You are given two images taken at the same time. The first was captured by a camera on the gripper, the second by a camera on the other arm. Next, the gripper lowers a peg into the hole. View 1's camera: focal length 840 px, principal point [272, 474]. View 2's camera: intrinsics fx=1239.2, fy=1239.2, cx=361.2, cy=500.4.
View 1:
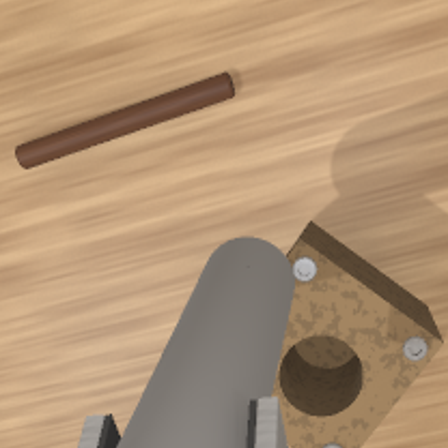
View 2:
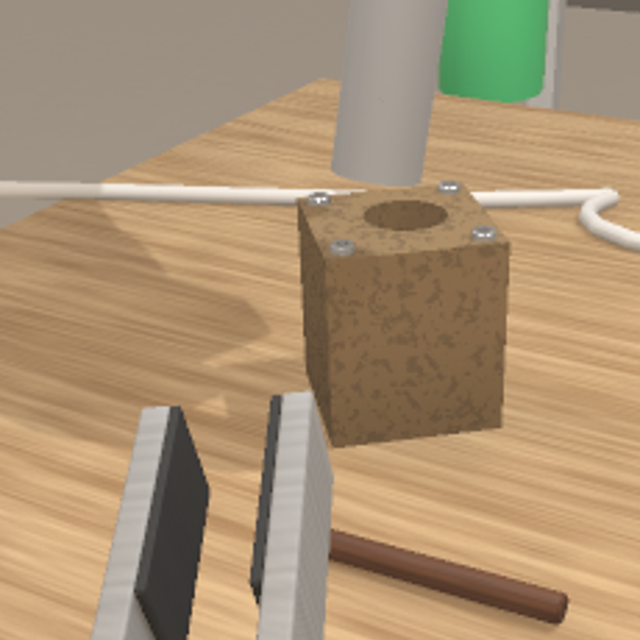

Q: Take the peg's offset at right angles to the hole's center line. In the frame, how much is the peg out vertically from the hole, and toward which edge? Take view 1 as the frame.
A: 28.9 mm, toward the top edge
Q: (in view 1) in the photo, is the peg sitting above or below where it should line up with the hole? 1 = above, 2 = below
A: 1
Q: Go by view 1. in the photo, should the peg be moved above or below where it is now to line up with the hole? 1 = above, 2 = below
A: 2
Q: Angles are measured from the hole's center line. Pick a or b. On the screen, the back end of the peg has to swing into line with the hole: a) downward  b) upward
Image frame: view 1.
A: b
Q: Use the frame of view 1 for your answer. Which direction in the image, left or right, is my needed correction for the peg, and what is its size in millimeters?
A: Right, 16.9 mm
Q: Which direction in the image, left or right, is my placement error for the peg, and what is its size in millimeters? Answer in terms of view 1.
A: Left, 16.9 mm
